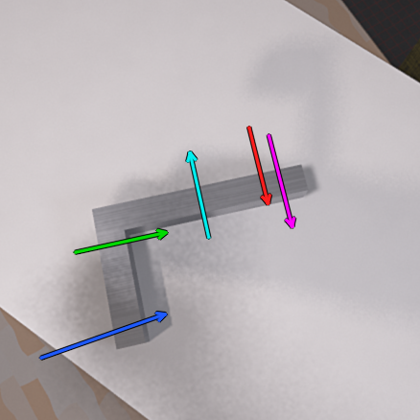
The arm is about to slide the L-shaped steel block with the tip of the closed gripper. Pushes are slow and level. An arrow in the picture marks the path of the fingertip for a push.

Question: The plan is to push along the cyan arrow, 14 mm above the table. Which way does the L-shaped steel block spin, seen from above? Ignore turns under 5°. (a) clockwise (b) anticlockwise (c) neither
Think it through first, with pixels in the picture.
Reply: The push goes from [208, 237] to [190, 152].
In the picture, it goes mostly up.
The center of mass is at [175, 231].
The push's line passes right of the center of mass.
Pushing up, right of the center of mass, turns it counterclockwise.
Answer: b
